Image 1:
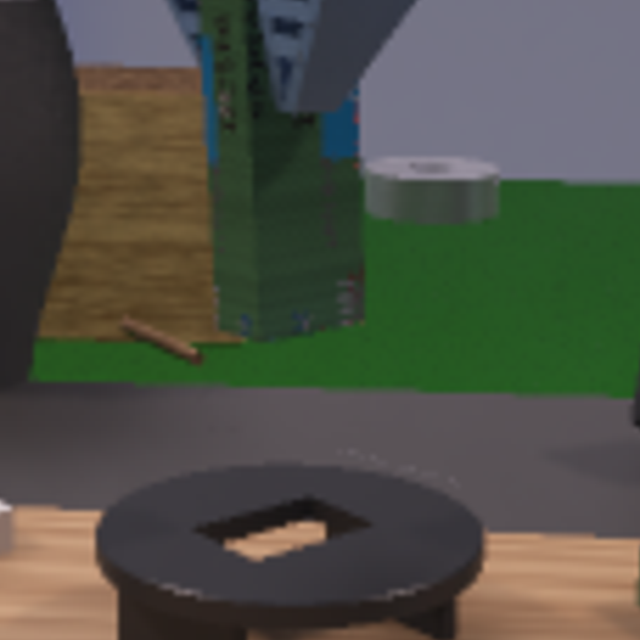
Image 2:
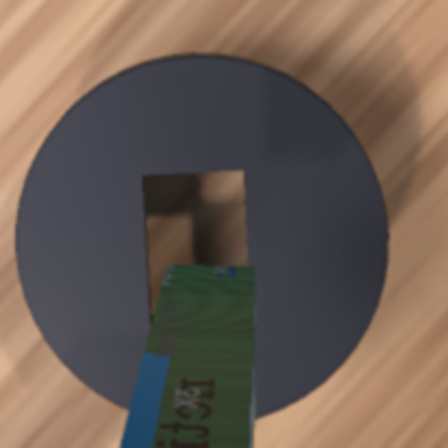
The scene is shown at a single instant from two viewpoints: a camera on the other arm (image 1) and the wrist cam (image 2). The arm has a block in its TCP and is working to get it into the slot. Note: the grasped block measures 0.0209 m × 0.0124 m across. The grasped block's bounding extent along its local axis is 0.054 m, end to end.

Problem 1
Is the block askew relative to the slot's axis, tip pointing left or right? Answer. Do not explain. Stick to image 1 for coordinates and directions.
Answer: right
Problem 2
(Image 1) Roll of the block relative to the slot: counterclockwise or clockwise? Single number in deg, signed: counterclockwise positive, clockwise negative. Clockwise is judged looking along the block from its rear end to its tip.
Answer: -3
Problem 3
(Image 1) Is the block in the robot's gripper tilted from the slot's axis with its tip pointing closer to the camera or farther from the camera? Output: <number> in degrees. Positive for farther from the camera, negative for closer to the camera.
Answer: -1
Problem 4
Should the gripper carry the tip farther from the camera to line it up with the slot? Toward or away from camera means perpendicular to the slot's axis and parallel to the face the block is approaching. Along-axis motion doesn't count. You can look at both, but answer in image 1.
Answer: yes
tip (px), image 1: (291, 326)
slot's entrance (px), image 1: (283, 526)
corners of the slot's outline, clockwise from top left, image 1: (189, 528), (310, 496), (376, 524), (254, 559)
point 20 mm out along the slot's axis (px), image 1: (284, 414)
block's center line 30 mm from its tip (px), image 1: (283, 140)
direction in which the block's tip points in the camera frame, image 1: [0.04, 0.94, 0.33]
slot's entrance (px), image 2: (196, 247)
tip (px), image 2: (211, 337)
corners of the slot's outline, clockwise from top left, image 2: (141, 175), (243, 170), (251, 319), (150, 323)
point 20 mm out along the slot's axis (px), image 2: (193, 289)
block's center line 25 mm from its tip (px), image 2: (199, 434)
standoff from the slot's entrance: 0.0359 m
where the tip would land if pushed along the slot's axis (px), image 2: (212, 252)
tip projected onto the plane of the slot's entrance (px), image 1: (289, 532)
